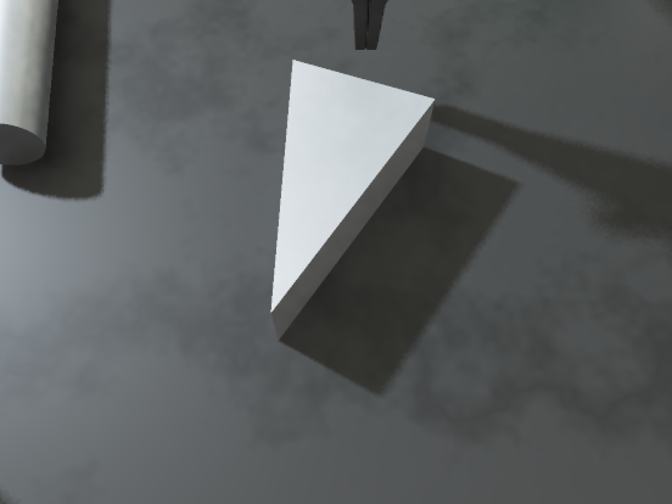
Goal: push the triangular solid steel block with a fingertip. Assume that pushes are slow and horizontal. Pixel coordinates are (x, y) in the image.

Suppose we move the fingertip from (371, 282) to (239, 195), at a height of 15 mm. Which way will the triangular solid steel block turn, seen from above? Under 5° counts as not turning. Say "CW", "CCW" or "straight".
CW

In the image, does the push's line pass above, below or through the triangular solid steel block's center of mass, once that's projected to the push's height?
Below it

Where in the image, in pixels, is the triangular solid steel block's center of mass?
(335, 171)

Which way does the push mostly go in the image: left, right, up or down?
left
